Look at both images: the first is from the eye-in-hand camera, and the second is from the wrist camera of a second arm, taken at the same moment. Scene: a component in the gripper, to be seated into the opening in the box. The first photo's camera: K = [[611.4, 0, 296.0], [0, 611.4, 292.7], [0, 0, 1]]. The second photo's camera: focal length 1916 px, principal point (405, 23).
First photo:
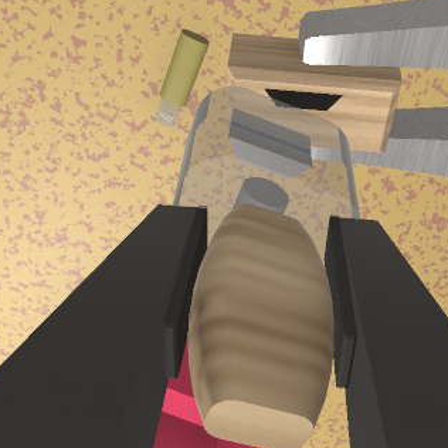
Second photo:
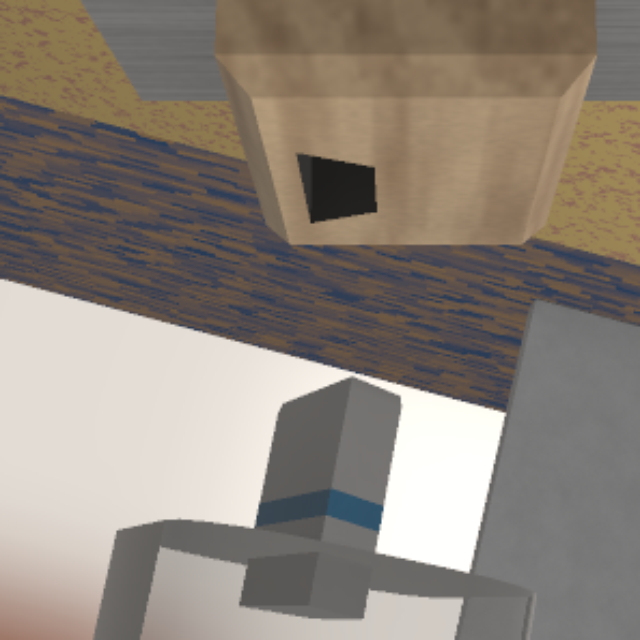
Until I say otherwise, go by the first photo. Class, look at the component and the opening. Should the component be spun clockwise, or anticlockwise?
anticlockwise

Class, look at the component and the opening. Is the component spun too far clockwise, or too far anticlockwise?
clockwise

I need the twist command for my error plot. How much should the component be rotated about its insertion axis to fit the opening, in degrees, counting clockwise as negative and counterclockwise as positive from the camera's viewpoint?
18°

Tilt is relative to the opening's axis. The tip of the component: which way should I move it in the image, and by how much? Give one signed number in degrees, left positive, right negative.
-2°

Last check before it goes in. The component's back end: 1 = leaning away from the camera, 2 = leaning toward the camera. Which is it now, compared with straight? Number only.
2

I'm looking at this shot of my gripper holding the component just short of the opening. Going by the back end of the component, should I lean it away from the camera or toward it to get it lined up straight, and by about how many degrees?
Away from the camera, 10°

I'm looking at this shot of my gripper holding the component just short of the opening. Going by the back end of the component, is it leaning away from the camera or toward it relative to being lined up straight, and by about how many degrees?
Toward the camera, 10°

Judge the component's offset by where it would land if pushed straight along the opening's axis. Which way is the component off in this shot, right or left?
It's off to the left.
